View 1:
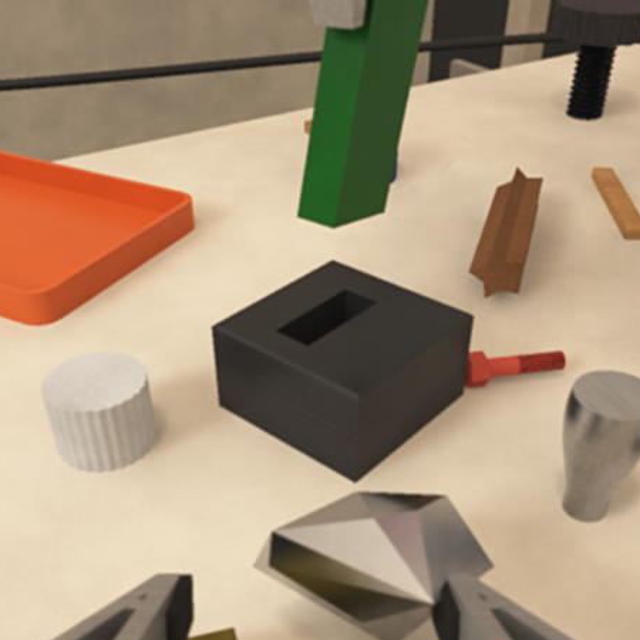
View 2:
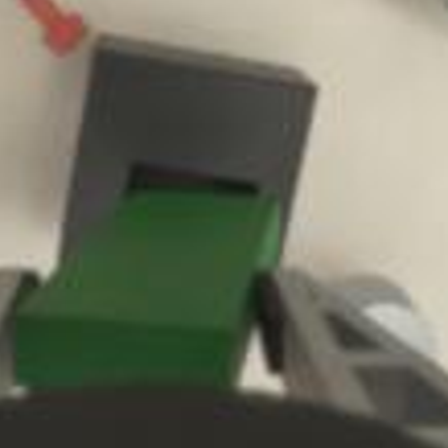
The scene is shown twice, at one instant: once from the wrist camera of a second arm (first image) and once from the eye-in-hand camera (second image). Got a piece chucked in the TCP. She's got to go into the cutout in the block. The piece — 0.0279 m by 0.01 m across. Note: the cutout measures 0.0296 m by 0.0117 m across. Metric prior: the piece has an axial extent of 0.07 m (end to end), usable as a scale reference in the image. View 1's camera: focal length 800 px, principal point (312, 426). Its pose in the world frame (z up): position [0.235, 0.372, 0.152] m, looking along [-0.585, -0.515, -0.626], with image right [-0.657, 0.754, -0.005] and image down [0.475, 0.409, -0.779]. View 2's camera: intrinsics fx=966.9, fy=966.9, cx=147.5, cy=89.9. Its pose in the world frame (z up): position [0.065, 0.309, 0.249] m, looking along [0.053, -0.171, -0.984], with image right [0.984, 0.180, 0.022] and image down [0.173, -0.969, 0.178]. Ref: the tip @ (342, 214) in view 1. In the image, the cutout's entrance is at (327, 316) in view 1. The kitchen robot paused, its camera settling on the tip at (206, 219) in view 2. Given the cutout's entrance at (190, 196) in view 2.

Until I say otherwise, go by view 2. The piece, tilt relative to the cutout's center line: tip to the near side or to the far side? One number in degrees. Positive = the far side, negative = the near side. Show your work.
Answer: Tip at (206, 219)
50 mm back along its center line: (153, 305)
If it were straight, that would be at (234, 327)
The difference has a component of 36.8 px to the near side
At about 6.6 px/mm, that's 36.8 / 6.6 = 5.6 mm
Its rear end leans asin(5.6 / 50) = 6° that way, so its tip points to the far side
So: 6

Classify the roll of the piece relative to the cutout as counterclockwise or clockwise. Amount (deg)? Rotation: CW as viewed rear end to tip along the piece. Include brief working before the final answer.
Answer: Across its tip, its midline runs from (135, 215) to (278, 223)
Matched to the cutout, that would run from (136, 202) to (277, 236)
So it's rolled about 10° counterclockwise
So: Counterclockwise, 10 degrees

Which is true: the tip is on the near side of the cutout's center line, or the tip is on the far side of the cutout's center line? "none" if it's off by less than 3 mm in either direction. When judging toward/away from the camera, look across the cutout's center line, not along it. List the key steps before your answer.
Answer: View 2: tip at (206, 219), cutout at (190, 196)
View 1: tip at (342, 214), cutout at (327, 316)
Let g be the gap along the axis, d the offset away from view 2's camera, and s the offset to the right in view 2
s ≈ 2.0 mm
In view 2 it looks 4.9 mm out along the axis: 0.29 g + 0.96 d - 0.01 s = 4.9
In view 1 it looks 24.7 mm out along the axis: 0.86 g + 0.14 d - 0.49 s = 24.7
Solving: g = 30.5 mm, d = -4.1 mm
So: Near side

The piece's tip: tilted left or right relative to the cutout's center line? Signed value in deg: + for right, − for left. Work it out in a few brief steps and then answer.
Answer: Tip at (206, 219)
50 mm back along its center line: (153, 305)
If it were straight, that would be at (234, 327)
The difference has a component of 73.7 px left
At about 7.01 px/mm, that's 73.7 / 7.01 = 10.5 mm
Its rear end leans asin(10.5 / 50) = 12° that way, so its tip points right
So: 12
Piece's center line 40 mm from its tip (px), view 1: (375, 36)
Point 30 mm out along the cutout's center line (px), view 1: (328, 212)
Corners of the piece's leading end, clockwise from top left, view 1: (296, 217), (350, 202), (384, 212), (333, 229)
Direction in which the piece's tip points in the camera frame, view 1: [-0.16, 0.86, 0.48]
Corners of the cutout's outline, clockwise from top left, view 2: (130, 160), (260, 183), (250, 232), (121, 210)
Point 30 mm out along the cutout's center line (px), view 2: (200, 240)
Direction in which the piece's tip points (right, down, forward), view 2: [0.21, -0.12, 0.97]
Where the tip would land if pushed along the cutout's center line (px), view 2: (195, 177)
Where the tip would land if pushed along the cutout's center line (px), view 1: (340, 322)

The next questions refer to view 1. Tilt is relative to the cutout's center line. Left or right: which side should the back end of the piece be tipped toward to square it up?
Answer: Left

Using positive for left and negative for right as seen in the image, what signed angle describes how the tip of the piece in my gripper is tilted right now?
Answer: 9°
